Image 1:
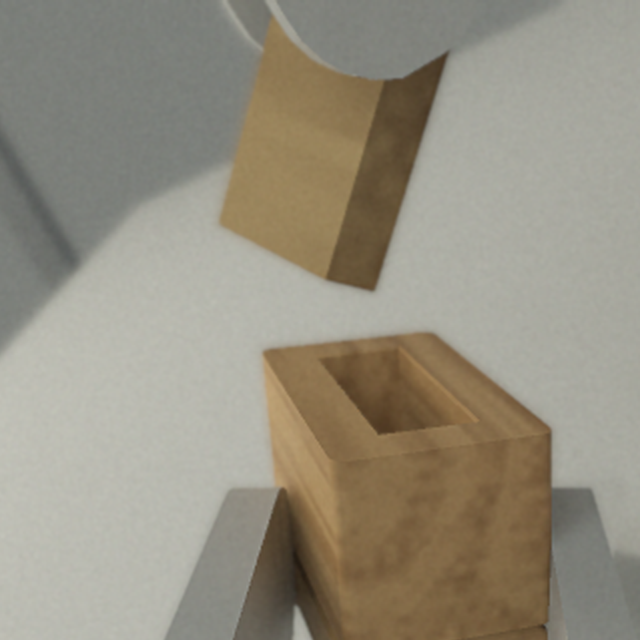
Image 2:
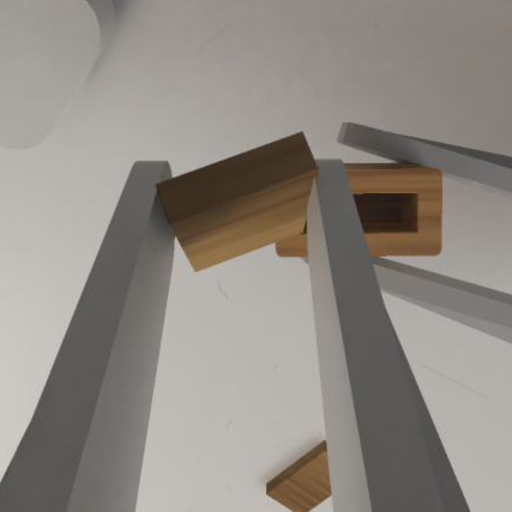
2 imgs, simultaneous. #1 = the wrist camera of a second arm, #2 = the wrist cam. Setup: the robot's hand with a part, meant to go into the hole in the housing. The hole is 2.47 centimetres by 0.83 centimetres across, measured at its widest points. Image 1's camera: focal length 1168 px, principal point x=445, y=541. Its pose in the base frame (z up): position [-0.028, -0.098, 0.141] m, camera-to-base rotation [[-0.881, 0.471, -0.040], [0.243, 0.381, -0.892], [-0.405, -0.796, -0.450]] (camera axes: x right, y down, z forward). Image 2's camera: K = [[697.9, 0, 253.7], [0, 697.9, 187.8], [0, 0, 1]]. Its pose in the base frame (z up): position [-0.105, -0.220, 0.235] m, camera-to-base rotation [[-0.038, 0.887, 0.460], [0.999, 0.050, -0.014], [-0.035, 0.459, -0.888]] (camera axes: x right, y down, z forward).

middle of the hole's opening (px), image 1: x=390, y=385
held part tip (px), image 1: x=292, y=258
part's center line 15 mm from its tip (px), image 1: x=333, y=114
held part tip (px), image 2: x=243, y=237
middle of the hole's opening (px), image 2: x=359, y=213
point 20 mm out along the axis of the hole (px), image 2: x=375, y=226
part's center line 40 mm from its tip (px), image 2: x=237, y=178
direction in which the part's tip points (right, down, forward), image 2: [0.01, 0.28, 0.96]
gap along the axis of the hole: 7.5 mm
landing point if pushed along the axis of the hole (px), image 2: x=244, y=232
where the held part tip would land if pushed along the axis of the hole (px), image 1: x=298, y=327
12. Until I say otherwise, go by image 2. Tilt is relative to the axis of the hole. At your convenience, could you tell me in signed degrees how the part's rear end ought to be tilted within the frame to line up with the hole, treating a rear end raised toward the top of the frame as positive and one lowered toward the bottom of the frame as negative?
-21°
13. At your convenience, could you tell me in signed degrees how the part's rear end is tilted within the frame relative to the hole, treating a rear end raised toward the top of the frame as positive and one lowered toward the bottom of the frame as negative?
+21°
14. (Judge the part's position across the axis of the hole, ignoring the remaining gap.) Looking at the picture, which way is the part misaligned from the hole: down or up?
Down
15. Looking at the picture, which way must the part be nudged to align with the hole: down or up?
Up
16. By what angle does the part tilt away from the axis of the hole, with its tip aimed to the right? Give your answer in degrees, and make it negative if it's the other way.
1
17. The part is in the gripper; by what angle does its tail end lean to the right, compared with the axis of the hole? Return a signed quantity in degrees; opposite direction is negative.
-1
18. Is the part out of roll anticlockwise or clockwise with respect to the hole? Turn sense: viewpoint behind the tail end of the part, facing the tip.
anticlockwise
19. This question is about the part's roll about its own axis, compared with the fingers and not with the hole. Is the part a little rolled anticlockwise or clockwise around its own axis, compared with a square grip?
anticlockwise
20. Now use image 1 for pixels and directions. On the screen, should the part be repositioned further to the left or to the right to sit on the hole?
It should be repositioned further to the right.
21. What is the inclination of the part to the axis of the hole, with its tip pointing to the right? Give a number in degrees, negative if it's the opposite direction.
-21
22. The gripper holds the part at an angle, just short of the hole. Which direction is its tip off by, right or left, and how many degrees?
Left, 21 degrees
